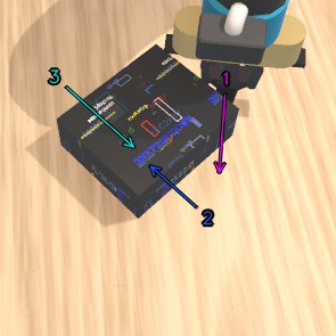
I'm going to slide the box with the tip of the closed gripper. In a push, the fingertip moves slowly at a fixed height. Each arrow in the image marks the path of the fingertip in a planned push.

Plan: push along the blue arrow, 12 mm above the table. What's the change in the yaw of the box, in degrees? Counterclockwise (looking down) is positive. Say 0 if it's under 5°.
-22
